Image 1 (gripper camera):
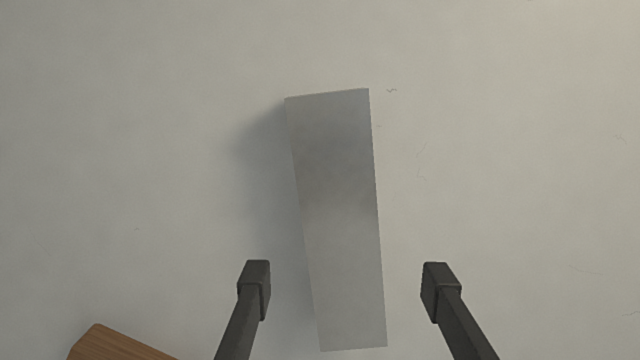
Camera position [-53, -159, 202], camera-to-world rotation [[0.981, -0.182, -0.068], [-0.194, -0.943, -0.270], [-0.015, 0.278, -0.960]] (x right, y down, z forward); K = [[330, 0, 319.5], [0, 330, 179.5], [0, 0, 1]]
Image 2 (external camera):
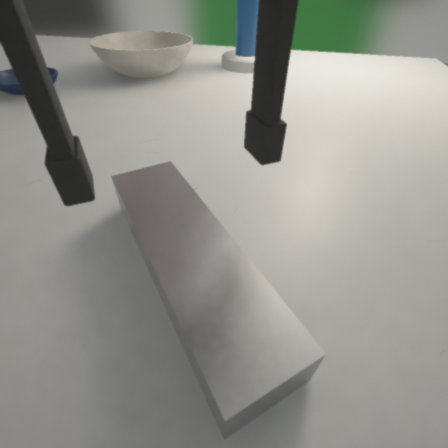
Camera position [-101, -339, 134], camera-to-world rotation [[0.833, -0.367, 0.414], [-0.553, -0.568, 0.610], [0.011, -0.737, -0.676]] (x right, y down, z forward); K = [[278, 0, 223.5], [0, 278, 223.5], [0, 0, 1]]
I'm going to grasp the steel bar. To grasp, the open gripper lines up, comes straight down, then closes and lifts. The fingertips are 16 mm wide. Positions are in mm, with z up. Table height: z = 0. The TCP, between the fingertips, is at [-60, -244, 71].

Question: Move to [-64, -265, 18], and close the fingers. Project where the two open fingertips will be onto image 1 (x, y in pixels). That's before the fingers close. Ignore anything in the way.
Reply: [284, 260] and [393, 262]

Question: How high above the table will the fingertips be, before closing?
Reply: 18 mm

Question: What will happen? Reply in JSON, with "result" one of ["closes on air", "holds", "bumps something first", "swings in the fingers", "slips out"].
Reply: {"result": "swings in the fingers"}

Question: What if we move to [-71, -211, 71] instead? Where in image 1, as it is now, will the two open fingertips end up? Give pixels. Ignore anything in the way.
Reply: [226, 216] and [385, 217]

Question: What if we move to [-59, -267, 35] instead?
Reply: [290, 277] and [408, 279]
